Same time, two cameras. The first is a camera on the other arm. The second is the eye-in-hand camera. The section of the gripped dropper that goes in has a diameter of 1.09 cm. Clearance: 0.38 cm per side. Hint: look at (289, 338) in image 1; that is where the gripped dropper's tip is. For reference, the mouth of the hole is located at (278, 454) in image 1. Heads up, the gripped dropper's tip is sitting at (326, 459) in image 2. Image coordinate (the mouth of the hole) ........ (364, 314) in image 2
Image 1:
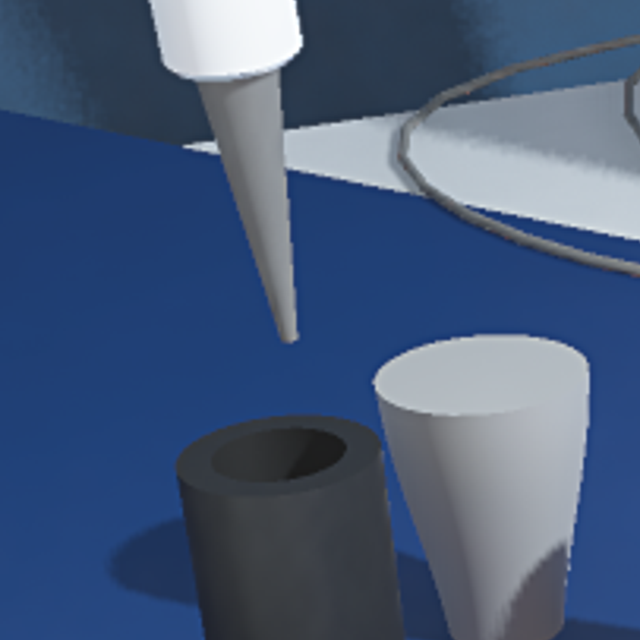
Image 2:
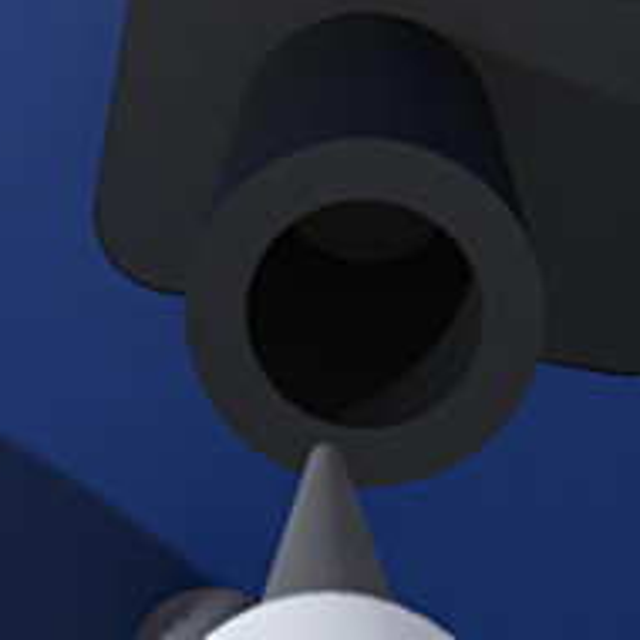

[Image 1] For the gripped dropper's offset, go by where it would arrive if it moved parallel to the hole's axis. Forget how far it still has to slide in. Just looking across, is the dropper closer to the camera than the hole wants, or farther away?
farther away
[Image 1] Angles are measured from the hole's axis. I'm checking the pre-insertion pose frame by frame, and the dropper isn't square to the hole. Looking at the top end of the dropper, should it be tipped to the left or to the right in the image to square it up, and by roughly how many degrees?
To the right, about 2.9°
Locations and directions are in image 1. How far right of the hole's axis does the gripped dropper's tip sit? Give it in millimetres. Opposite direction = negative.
3.7
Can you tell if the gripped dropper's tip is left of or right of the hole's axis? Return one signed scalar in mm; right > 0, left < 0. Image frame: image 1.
3.7
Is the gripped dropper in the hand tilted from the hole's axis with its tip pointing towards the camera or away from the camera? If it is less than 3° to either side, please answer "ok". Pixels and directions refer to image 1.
Away
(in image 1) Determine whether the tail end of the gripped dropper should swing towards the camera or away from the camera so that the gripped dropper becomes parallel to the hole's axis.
Away
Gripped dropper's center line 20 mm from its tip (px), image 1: (262, 200)
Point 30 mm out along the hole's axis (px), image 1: (247, 243)
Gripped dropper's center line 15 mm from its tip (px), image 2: (327, 551)
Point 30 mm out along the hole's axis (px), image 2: (362, 498)
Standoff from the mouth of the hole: 14.9 mm
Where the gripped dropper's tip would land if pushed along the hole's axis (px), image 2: (331, 372)
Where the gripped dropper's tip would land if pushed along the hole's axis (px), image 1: (303, 440)
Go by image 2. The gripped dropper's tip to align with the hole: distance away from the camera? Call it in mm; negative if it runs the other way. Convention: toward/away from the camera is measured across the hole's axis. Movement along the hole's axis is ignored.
-4.8
